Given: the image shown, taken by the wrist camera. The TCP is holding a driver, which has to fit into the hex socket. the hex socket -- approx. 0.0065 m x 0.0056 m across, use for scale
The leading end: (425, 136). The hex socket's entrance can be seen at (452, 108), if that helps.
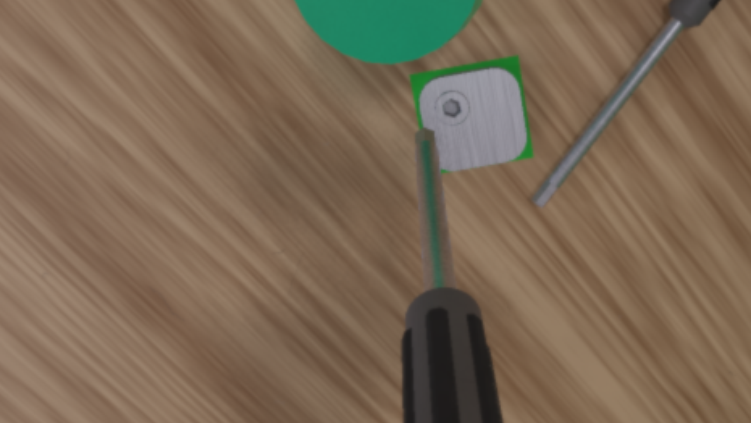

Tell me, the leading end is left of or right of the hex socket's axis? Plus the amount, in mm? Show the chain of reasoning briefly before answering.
Leading end at (425, 136), hex socket at (452, 108)
Gap along the axis ≈ 71.5 mm
Pushed straight in, it lands at (429, 101)
Its miss has a component of 22.3 px left
Scale that way ≈ 2.79 px/mm
Offset = 22.3 / 2.79 = 8.0 mm
Answer: 8.0 mm left
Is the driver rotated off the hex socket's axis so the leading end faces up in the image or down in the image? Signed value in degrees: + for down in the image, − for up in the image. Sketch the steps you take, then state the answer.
Leading end at (425, 136)
50 mm back along its center line: (433, 223)
If it were straight, that would be at (419, 178)
The difference has a component of 46.0 px down in the image
At about 4.56 px/mm, that's 46.0 / 4.56 = 10.1 mm
Its tail end leans asin(10.1 / 50) = 12° that way, so its leading end points up in the image
Answer: -12
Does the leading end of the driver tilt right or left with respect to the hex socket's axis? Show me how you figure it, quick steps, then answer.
Leading end at (425, 136)
50 mm back along its center line: (433, 223)
If it were straight, that would be at (419, 178)
The difference has a component of 14.1 px right
At about 4.72 px/mm, that's 14.1 / 4.72 = 3.0 mm
Its tail end leans asin(3.0 / 50) = 3° that way, so its leading end points left
Answer: left
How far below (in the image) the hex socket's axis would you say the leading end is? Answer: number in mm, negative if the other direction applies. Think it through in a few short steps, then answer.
Leading end at (425, 136), hex socket at (452, 108)
Gap along the axis ≈ 71.5 mm
Pushed straight in, it lands at (429, 101)
Its miss has a component of 6.5 px up in the image
Scale that way ≈ 2.78 px/mm
Offset = 6.5 / 2.78 = 2.3 mm
Answer: -2.3
